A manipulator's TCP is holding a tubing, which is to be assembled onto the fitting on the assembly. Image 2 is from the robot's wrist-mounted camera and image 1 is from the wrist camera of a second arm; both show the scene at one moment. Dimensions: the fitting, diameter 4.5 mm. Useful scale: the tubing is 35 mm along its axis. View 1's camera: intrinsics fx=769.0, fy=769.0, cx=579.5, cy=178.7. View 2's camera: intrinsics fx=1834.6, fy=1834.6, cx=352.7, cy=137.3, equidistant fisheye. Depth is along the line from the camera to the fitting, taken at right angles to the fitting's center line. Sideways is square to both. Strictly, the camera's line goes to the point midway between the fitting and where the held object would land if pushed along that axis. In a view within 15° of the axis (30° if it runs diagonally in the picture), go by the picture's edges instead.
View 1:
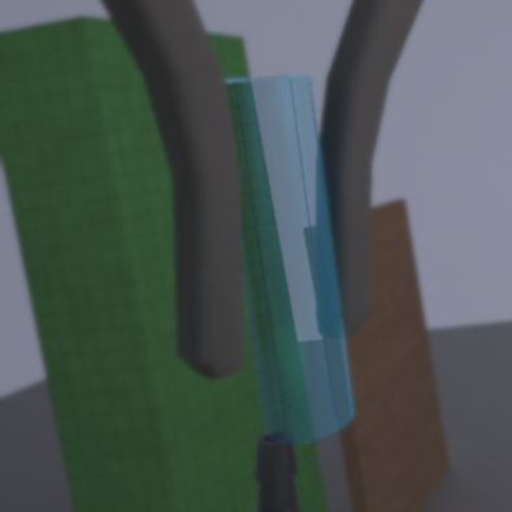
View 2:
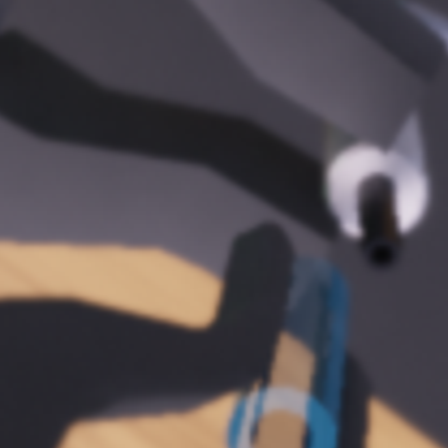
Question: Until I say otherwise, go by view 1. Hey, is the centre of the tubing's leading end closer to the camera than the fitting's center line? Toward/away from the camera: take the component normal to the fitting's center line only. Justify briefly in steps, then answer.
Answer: View 1: leading end at (310, 423), fitting at (274, 437)
View 2: leading end at (304, 297), fitting at (382, 255)
Let g be the gap along the axis, d the offset away from view 1's camera, and s the offset to the right in view 1
s ≈ 3.6 mm
In view 1 it looks 0.8 mm out along the axis: 0.92 g + 0.4 d - 0.01 s = 0.8
In view 2 it looks -7.7 mm across the axis (right is positive): 0.98 d - 0.21 s = -7.7
Solving: g = 4.0 mm, d = -7.1 mm
Answer: Yes
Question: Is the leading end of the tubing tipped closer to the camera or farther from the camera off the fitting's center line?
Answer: Farther
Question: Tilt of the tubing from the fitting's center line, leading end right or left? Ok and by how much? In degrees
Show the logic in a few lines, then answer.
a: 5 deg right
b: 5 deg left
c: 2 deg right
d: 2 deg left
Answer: Leading end at (310, 423)
30 mm back along its center line: (270, 131)
If it were straight, that would be at (298, 128)
The difference has a component of 28.3 px left
At about 11.17 px/mm, that's 28.3 / 11.17 = 2.5 mm
Its rear end leans asin(2.5 / 30) = 5° that way, so its leading end points right
Answer: a
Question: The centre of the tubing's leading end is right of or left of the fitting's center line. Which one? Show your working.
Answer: Leading end at (310, 423), fitting at (274, 437)
Gap along the axis ≈ 3.9 mm
Pushed straight on, it lands at (312, 460)
Its miss has a component of 36.9 px right
Scale that way ≈ 10.2 px/mm
Offset = 36.9 / 10.2 = 3.6 mm
Answer: Right
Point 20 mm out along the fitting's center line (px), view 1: (265, 257)
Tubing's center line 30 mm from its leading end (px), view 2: (285, 414)
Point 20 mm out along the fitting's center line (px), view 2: (389, 341)
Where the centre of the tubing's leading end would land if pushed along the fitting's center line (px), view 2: (304, 281)
